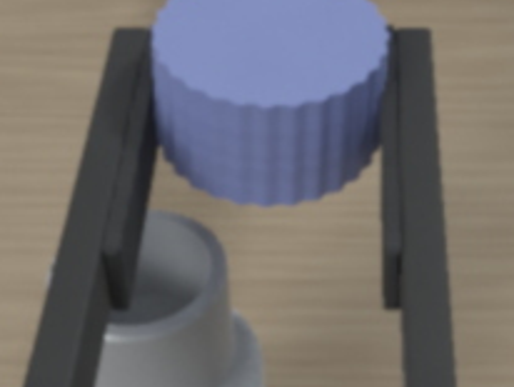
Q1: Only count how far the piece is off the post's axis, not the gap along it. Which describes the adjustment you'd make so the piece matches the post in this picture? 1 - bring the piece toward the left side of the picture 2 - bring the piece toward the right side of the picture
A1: 1

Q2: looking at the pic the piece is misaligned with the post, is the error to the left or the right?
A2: to the right

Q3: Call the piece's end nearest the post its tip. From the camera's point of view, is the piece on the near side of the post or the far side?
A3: The far side.

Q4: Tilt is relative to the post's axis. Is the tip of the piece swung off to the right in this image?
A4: No.

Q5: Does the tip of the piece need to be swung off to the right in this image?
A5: Yes.

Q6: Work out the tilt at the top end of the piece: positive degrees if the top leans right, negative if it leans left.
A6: +3°
